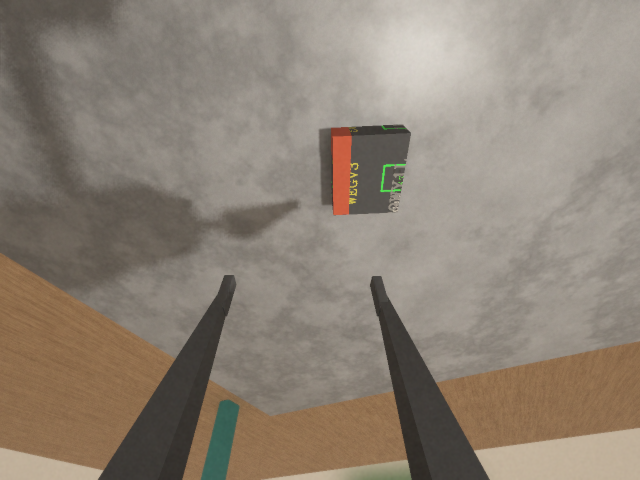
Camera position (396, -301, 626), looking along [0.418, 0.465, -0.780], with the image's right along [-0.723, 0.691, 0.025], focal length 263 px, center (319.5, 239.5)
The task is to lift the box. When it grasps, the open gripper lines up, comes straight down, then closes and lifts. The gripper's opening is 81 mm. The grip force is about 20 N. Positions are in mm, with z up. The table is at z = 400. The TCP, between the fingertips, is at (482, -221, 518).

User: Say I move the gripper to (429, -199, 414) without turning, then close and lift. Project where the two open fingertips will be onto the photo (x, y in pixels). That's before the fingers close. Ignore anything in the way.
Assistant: (321, 172) and (414, 174)

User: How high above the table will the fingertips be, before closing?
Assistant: 14 mm

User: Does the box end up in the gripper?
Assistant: Yes
